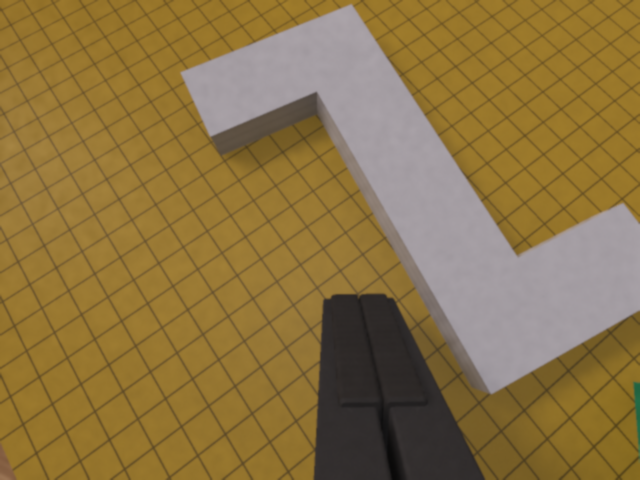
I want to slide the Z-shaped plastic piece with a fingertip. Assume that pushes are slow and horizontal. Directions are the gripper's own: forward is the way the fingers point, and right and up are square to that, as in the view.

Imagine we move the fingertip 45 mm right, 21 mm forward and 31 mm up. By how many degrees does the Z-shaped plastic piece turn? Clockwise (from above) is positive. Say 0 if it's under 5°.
-33
